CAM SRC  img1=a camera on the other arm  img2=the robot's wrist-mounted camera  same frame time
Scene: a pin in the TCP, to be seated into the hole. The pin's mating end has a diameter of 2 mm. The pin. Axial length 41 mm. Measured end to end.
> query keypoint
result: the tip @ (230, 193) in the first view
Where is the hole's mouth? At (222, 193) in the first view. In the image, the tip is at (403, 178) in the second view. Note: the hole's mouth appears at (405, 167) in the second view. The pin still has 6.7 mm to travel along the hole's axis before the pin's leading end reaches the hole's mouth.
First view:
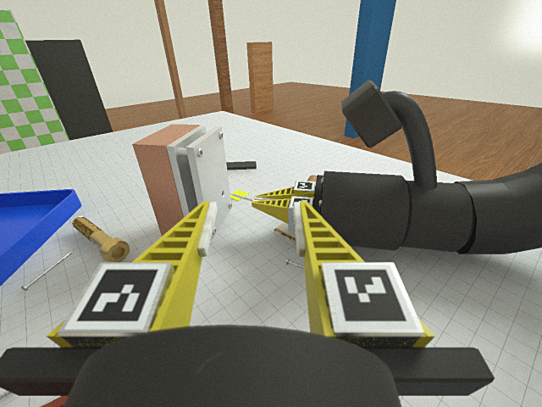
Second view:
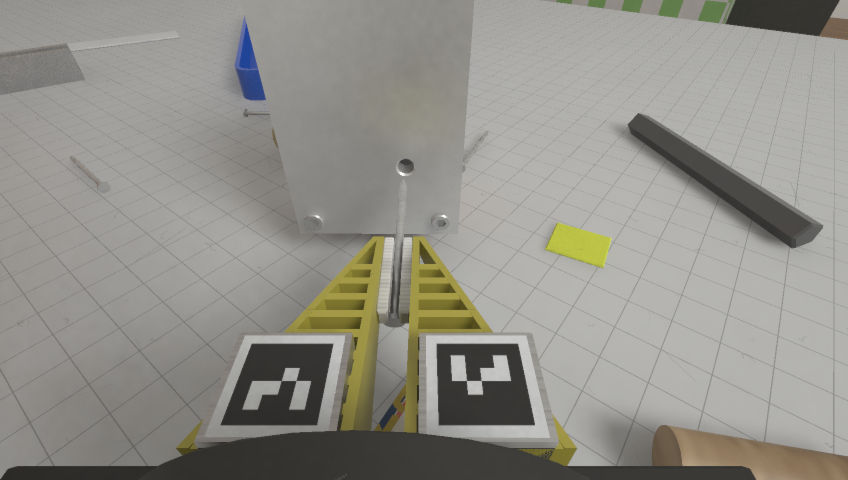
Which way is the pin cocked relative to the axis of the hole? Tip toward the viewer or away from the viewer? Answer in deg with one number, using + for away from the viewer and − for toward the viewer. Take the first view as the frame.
-6
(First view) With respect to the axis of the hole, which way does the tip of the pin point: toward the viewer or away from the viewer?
toward
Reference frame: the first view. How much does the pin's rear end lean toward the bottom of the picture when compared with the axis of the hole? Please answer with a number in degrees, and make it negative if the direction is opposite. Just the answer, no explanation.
11
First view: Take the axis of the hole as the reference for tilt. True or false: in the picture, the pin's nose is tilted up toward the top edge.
True
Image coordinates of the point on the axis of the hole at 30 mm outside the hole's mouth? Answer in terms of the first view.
(257, 196)
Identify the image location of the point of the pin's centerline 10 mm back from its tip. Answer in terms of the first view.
(241, 197)
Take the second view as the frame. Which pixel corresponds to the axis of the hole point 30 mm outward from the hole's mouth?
(400, 238)
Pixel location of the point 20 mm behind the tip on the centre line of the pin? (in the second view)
(399, 240)
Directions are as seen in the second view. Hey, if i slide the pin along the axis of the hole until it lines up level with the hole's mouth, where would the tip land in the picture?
(404, 165)
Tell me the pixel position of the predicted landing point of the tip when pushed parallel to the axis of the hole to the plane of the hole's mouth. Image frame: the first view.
(222, 193)
